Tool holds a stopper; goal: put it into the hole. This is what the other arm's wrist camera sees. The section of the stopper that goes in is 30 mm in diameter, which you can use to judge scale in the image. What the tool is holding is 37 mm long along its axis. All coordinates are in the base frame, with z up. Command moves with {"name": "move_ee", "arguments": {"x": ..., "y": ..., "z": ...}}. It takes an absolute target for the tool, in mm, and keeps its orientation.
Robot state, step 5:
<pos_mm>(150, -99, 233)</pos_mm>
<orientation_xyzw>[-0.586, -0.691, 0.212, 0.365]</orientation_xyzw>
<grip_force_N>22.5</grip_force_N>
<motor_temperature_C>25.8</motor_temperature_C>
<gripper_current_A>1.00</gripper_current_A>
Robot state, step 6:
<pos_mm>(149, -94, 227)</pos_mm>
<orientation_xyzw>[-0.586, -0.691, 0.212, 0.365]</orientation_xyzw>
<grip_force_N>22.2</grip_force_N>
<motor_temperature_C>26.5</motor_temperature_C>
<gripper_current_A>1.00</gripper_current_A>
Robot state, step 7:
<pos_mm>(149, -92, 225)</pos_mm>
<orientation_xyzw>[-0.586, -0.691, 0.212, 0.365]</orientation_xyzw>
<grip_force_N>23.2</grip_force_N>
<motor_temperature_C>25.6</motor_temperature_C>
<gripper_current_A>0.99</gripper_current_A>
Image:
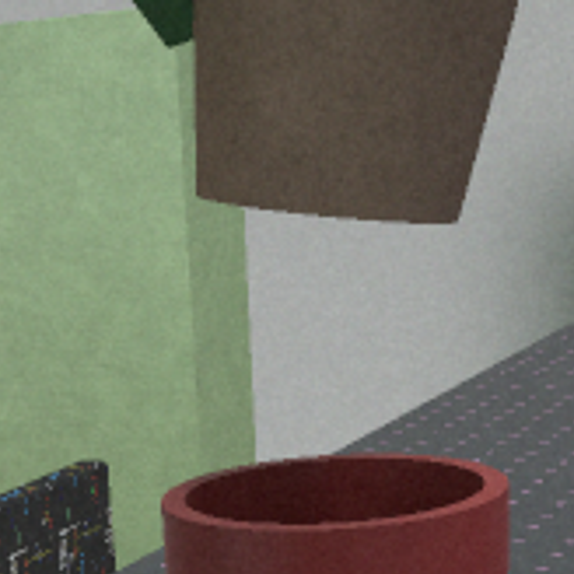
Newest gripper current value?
0.99 A
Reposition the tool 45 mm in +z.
{"name": "move_ee", "arguments": {"x": 149, "y": -92, "z": 270}}
